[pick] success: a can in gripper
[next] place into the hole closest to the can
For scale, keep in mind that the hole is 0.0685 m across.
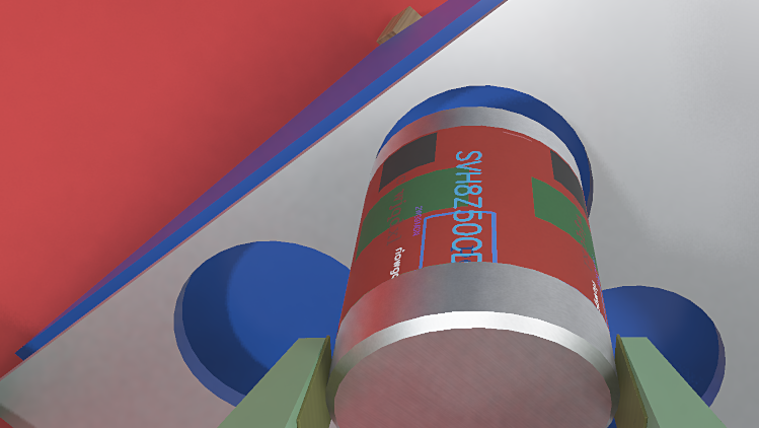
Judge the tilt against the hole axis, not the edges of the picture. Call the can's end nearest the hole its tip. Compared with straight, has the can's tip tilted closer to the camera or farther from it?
Closer to the camera.
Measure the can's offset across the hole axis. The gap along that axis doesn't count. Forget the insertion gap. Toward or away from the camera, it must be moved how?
Away from the camera
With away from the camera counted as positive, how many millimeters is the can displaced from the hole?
-6.9 mm
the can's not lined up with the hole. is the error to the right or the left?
to the left
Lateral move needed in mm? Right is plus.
2.0 mm
